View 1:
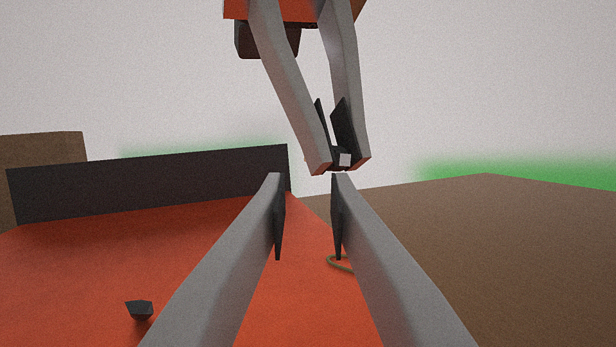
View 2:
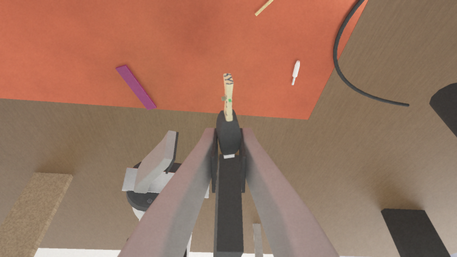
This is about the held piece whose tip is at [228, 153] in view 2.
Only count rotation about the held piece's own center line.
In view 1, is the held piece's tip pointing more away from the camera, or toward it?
Toward
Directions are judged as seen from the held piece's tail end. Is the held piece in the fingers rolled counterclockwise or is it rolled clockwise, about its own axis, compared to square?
Counterclockwise
